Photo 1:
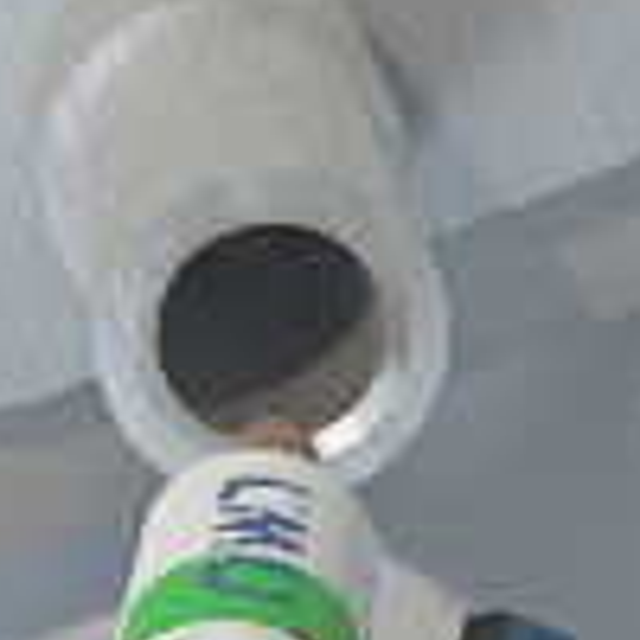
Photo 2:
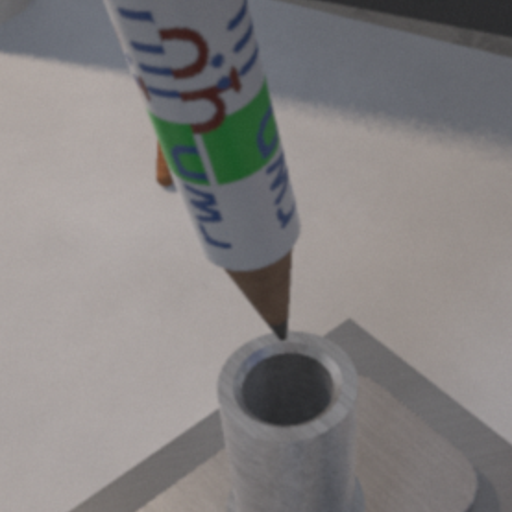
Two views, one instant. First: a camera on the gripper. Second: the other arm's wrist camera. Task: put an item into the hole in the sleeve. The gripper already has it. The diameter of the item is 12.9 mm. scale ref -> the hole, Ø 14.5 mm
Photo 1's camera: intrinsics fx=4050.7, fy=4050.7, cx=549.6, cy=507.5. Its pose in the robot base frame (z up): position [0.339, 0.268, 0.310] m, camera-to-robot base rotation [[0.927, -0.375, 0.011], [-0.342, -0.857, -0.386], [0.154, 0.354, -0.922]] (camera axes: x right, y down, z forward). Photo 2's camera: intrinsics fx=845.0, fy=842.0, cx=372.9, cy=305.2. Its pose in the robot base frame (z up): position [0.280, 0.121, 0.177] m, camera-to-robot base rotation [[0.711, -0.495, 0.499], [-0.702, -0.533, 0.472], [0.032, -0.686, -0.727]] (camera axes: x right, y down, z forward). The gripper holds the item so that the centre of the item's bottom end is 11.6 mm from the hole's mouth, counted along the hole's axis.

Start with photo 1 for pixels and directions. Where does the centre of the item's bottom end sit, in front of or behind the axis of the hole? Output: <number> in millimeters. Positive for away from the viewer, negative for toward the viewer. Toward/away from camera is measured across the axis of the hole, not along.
0.4

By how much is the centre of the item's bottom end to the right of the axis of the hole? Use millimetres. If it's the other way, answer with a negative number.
-0.5

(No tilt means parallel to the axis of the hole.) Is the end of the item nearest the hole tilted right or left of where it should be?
right

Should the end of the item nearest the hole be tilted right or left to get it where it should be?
left

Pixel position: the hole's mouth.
(273, 340)

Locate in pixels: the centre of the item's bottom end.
(284, 410)

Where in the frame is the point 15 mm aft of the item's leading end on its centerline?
(268, 507)

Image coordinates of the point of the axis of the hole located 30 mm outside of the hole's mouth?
(323, 512)

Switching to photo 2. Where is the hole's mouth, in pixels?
(287, 383)

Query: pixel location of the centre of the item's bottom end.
(283, 337)

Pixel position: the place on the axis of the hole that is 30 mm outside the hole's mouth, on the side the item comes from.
(278, 240)

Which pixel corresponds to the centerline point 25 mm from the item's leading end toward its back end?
(245, 217)

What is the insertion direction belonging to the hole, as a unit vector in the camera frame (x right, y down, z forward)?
[-0.03, 0.69, 0.73]

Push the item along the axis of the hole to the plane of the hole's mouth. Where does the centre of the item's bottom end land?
(286, 386)

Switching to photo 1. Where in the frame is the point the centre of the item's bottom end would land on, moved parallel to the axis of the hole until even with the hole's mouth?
(267, 348)
